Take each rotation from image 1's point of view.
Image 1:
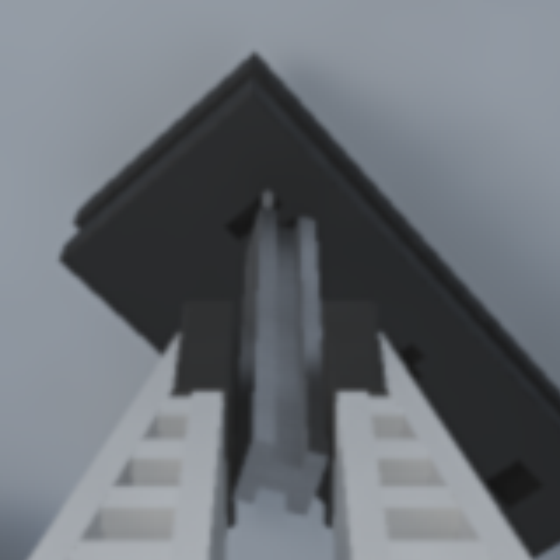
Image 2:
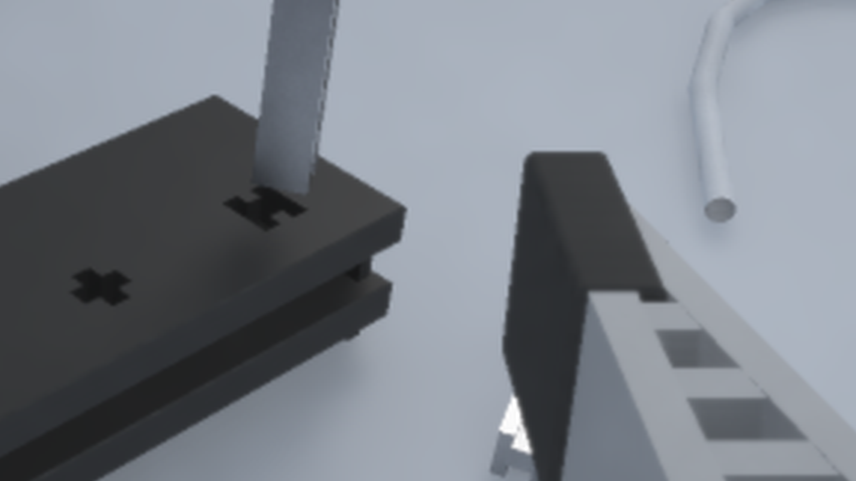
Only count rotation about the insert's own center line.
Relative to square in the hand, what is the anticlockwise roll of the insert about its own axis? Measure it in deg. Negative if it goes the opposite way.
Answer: -16.1

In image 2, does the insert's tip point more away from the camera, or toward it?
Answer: away

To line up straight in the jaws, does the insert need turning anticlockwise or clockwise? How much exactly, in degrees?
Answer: anticlockwise, 16.1 degrees
